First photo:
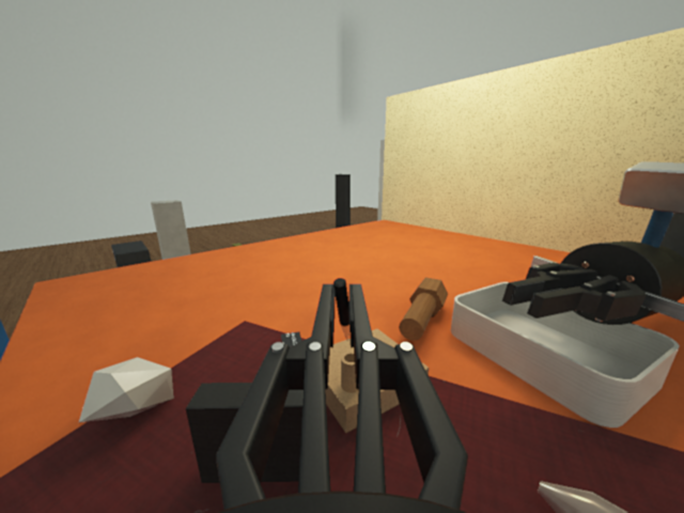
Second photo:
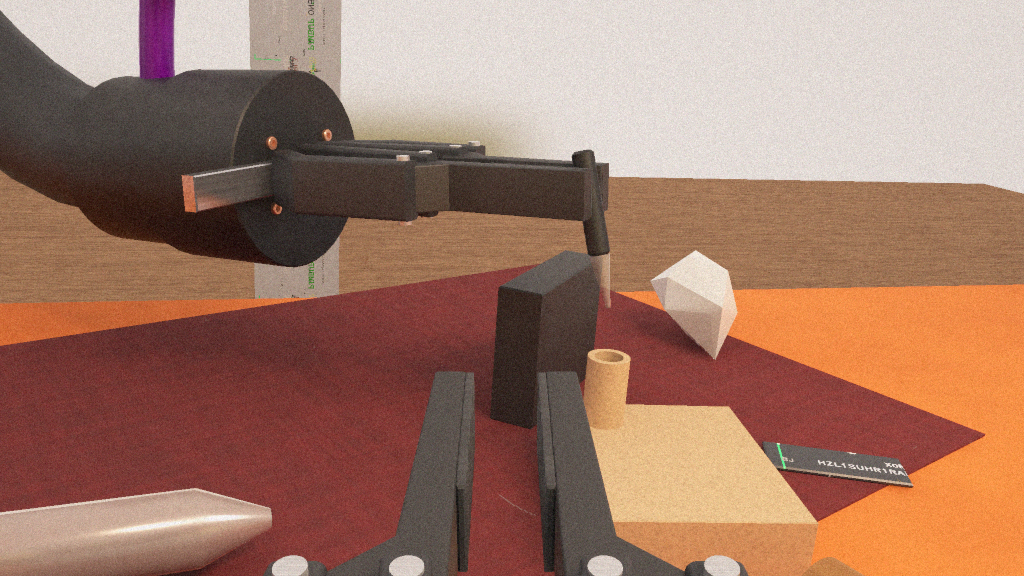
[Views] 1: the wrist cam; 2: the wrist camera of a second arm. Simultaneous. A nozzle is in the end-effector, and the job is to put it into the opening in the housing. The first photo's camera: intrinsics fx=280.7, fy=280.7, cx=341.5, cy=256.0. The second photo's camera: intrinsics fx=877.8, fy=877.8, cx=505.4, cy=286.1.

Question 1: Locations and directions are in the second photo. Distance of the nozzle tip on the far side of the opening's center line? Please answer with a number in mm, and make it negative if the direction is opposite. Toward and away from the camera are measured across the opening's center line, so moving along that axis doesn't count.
3.4

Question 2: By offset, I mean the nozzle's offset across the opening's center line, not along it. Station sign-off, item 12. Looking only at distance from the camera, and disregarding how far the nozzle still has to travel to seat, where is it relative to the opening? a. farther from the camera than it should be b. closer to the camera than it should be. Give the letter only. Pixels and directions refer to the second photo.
a

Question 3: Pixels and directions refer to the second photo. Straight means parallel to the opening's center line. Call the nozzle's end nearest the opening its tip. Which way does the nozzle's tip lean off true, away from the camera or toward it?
Toward

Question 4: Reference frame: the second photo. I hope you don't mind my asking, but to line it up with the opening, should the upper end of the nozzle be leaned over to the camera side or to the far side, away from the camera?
Camera side

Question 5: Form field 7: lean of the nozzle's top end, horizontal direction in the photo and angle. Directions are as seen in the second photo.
Left, 15°

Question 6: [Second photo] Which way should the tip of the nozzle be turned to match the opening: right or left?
Left
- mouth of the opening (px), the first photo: (351, 357)
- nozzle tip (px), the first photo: (347, 340)
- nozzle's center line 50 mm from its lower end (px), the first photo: (340, 286)
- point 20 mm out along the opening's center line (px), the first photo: (351, 333)
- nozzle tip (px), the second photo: (608, 307)
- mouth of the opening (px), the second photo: (609, 356)
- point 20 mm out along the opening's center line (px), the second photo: (614, 301)
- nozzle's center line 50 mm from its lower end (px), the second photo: (584, 163)
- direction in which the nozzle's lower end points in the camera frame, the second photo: [0.17, 0.98, 0.07]
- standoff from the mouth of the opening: 16.5 mm
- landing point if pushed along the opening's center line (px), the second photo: (603, 352)
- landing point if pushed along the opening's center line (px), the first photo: (347, 360)

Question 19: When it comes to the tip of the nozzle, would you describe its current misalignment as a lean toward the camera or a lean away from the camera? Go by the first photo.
Away
